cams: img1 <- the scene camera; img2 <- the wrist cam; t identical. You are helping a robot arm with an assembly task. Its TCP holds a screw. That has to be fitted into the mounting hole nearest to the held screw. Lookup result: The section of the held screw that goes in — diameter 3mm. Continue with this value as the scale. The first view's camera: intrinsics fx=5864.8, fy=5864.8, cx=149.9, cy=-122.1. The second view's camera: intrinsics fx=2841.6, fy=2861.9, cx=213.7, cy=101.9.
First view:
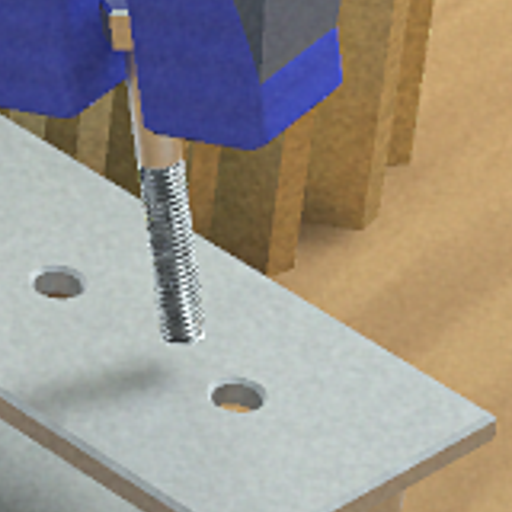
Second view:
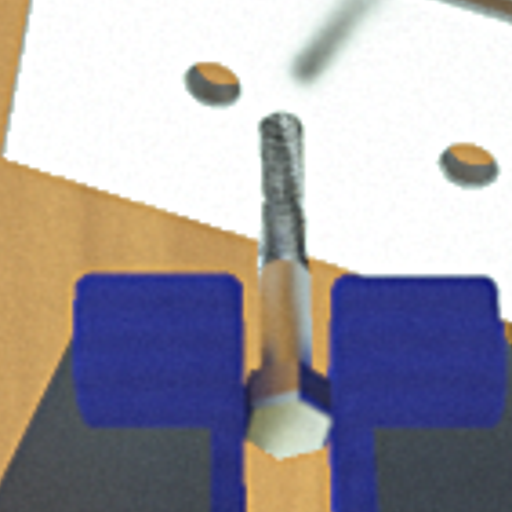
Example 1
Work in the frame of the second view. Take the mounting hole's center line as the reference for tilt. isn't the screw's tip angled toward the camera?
no
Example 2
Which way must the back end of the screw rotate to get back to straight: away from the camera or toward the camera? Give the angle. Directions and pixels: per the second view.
Away from the camera, 4°
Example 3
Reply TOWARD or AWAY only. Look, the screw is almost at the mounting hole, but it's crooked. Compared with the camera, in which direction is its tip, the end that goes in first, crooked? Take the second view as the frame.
AWAY
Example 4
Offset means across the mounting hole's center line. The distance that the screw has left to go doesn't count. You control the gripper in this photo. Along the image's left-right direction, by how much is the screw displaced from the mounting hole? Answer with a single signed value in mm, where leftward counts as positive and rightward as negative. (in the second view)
-4.7 mm
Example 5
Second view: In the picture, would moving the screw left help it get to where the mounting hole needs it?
Yes
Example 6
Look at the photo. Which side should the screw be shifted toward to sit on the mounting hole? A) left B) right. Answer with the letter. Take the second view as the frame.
A
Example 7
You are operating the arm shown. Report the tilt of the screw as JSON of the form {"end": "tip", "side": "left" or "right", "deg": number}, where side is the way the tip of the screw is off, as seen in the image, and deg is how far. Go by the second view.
{"end": "tip", "side": "left", "deg": 14}
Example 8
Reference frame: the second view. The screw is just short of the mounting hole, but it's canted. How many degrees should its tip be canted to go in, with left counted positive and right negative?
-14°
